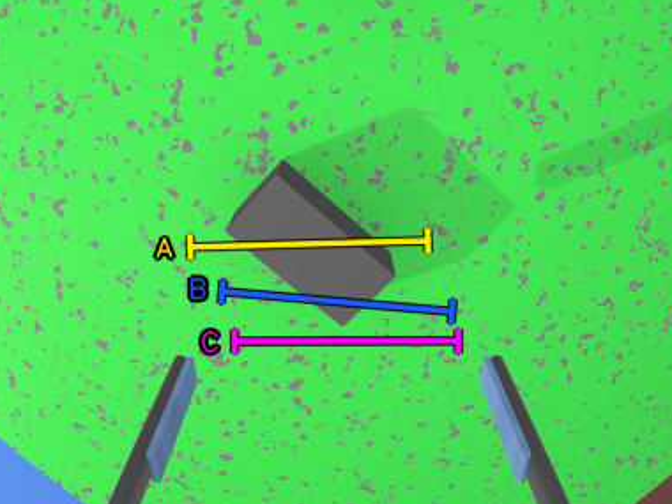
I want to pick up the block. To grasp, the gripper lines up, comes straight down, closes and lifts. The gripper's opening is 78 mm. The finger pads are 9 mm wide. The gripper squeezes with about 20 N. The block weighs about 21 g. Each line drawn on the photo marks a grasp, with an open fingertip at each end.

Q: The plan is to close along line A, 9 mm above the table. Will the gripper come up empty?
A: No.
